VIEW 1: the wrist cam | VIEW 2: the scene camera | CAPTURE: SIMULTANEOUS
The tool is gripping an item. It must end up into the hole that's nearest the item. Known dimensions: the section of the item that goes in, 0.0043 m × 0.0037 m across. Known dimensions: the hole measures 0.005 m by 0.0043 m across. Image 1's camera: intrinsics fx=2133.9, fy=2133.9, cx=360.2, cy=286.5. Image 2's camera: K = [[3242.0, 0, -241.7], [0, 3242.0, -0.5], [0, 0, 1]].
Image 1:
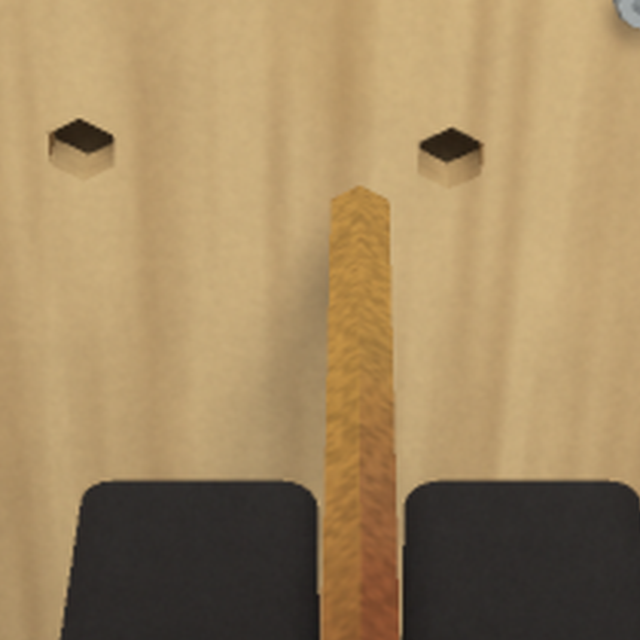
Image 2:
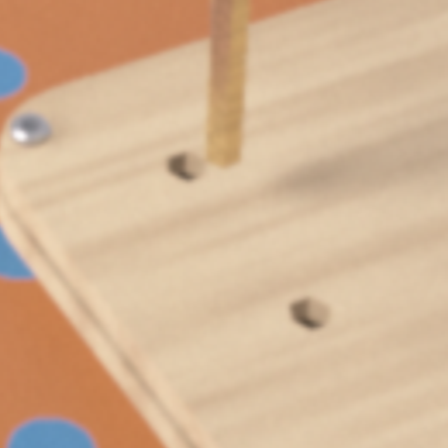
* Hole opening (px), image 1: [450, 158]
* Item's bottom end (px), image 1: [359, 212]
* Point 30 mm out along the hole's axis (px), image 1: [468, 458]
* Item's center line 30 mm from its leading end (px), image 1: [360, 505]
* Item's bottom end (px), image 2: [222, 156]
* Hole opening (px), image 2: [187, 166]
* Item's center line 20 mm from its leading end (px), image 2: [229, 15]
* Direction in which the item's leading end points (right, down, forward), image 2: [0.06, 0.74, 0.67]
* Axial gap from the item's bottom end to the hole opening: 6.5 mm
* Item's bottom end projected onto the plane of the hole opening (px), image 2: [216, 201]
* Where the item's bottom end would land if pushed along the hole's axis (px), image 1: [359, 156]
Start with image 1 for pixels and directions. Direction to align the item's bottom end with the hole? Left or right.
Right
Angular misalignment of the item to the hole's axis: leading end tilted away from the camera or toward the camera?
Away
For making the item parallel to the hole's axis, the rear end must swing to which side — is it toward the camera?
No
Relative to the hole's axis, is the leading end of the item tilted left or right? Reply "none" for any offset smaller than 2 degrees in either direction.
none
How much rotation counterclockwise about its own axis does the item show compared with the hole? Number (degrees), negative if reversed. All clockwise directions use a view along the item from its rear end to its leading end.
2
